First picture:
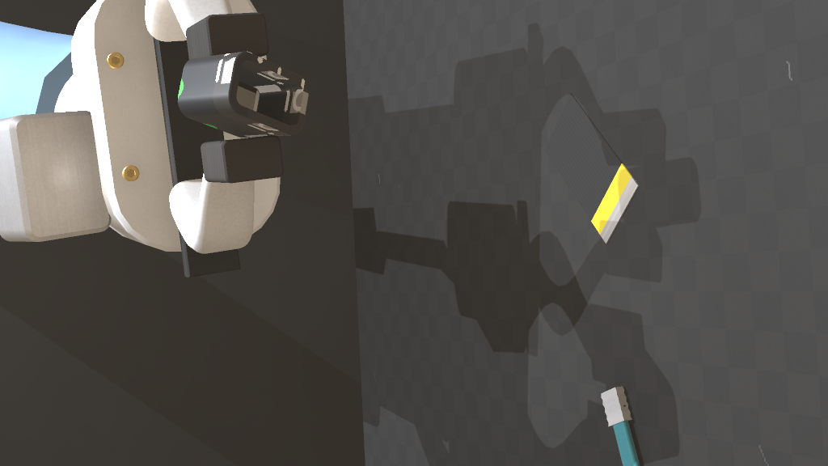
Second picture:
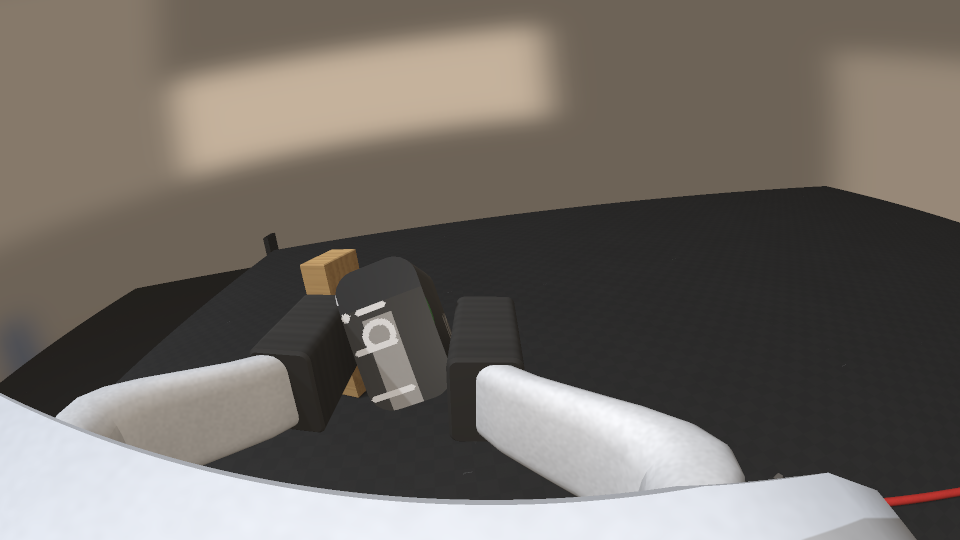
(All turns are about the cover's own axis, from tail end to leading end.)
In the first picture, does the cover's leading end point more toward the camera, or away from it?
Toward

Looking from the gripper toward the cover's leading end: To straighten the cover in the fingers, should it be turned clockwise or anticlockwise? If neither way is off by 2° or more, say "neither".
Clockwise
